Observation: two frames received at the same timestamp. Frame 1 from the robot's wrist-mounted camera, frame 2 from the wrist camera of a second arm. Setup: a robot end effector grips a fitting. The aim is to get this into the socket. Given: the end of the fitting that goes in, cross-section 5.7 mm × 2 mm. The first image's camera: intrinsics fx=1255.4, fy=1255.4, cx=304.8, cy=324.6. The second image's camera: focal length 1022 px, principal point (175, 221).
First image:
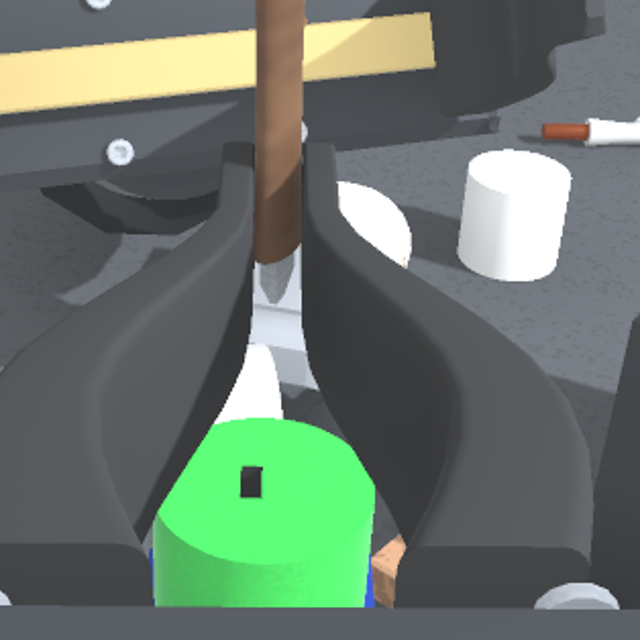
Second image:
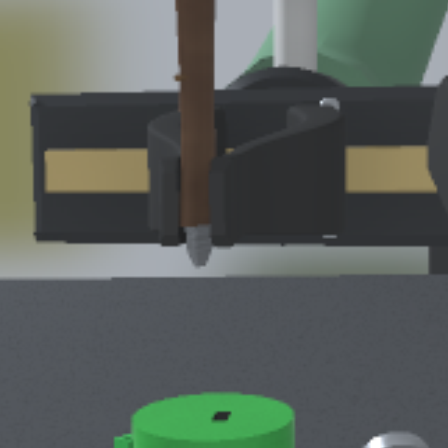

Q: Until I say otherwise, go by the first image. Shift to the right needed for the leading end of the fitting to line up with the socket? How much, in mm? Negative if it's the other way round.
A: -2.4

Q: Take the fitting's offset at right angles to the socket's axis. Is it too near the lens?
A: No

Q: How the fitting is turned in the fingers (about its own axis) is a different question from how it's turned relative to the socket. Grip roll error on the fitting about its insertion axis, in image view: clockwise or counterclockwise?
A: clockwise

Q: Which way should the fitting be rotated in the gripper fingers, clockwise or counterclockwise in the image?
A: Counterclockwise

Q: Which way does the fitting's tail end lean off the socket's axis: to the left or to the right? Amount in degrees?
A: 1.5° left

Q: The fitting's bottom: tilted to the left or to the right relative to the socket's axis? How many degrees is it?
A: 1.5° right

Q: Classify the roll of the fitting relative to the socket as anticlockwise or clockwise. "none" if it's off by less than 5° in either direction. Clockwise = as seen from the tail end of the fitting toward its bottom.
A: Clockwise

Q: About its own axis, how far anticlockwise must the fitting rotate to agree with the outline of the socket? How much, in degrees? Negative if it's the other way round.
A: 22.0
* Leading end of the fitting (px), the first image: (277, 299)
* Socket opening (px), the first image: (251, 482)
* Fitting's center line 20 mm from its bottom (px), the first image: (278, 144)
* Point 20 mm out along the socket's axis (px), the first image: (255, 354)
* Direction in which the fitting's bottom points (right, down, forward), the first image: [-0.02, 0.85, 0.53]
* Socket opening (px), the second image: (221, 416)
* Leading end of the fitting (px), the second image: (200, 265)
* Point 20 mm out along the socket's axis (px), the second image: (217, 304)
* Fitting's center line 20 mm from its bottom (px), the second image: (198, 149)
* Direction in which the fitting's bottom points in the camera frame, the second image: [0.02, 0.99, 0.12]
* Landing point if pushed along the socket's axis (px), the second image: (206, 418)
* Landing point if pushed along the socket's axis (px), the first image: (269, 474)

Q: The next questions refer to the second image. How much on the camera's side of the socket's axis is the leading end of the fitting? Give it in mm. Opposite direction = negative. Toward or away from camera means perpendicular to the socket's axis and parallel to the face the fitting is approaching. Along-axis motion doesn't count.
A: 1.1

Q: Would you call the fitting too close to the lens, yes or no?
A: Yes
